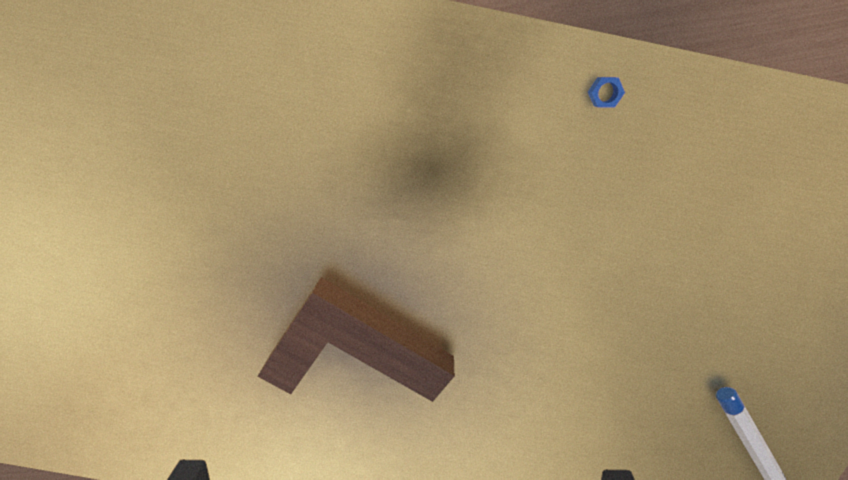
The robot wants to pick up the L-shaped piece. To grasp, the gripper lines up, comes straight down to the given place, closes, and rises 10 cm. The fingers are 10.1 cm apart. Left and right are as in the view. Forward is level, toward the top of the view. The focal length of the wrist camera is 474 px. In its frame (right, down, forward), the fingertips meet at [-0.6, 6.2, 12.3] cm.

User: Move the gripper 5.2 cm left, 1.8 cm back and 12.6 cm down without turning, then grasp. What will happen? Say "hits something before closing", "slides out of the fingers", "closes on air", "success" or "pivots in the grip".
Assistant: slides out of the fingers

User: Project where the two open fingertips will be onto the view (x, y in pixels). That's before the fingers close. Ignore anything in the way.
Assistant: [228, 302] and [419, 304]
